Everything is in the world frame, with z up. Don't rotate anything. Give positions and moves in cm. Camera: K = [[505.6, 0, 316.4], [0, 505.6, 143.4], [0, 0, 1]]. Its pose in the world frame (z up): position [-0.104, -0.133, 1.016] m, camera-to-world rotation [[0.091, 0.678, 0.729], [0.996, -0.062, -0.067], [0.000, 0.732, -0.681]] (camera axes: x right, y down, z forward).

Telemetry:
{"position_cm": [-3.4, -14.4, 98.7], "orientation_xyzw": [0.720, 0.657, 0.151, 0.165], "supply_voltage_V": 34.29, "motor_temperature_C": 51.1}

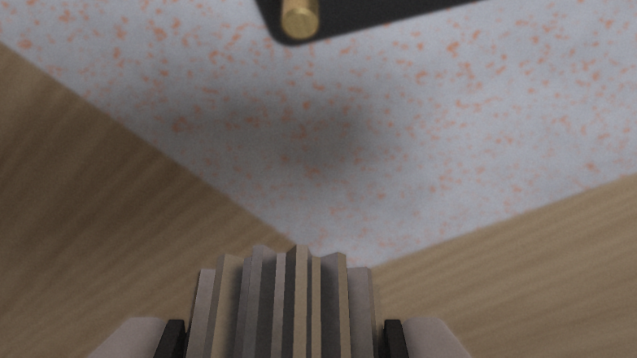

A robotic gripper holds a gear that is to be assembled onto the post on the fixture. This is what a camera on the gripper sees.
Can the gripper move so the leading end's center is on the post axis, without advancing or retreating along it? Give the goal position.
[-3.7, -14.3, 98.7]
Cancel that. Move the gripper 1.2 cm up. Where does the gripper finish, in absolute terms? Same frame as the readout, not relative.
[-3.4, -14.4, 99.9]
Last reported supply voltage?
34.29 V
